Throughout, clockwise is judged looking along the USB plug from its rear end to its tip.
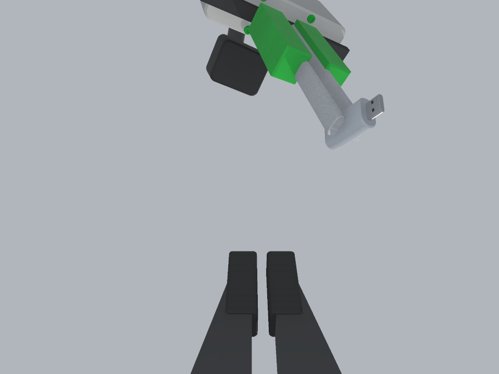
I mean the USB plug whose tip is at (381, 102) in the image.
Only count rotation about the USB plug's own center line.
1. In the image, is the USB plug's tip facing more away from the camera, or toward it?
Toward
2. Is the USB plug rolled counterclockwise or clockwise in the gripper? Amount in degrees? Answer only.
4 degrees counterclockwise
